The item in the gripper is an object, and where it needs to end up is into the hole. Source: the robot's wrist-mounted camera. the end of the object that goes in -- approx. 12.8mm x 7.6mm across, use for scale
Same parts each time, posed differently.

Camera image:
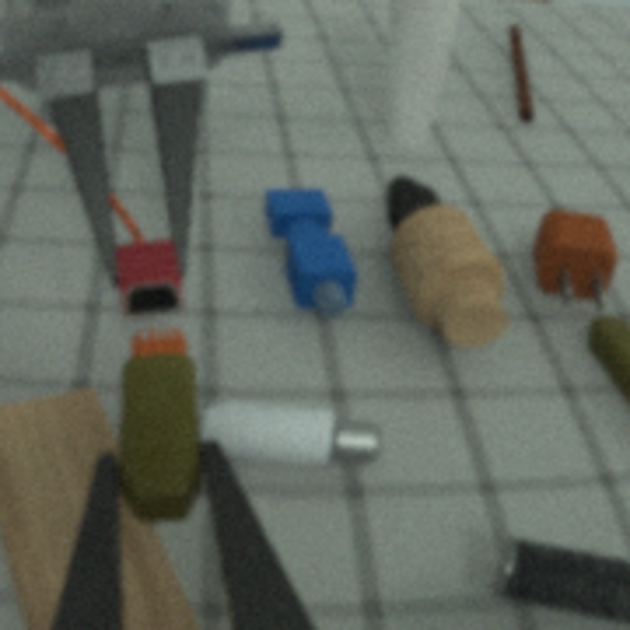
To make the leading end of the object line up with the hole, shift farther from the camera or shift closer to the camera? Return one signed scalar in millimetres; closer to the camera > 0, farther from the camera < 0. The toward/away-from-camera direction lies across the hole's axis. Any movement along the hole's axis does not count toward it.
-2
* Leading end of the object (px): (158, 340)
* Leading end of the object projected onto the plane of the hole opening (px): (151, 292)

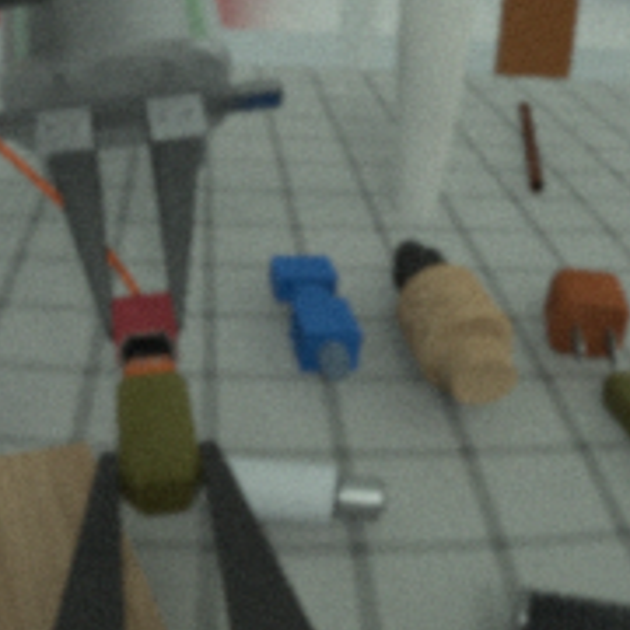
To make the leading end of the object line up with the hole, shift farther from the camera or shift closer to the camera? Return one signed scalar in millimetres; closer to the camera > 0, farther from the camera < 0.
0
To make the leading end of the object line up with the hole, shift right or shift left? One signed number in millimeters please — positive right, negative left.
0
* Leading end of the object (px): (149, 371)
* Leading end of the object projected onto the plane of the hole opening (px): (146, 348)

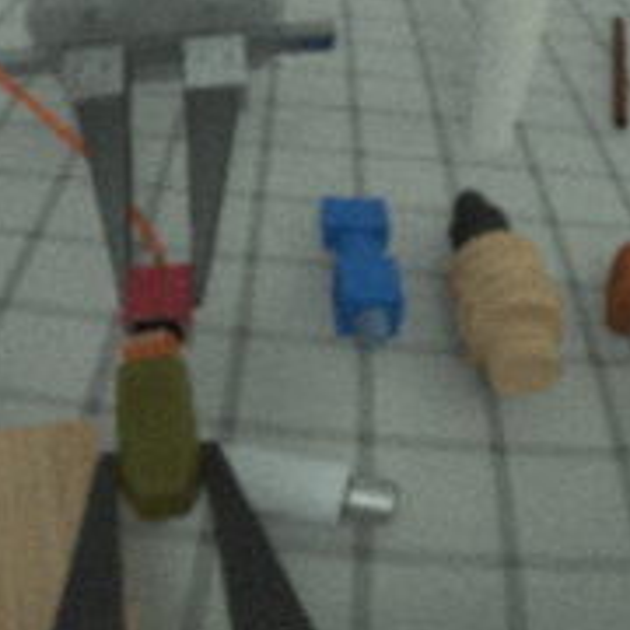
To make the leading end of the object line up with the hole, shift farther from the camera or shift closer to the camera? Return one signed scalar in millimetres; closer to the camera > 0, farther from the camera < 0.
1
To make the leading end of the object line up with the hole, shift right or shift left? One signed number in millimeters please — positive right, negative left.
1
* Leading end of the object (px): (149, 344)
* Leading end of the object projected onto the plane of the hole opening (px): (150, 337)
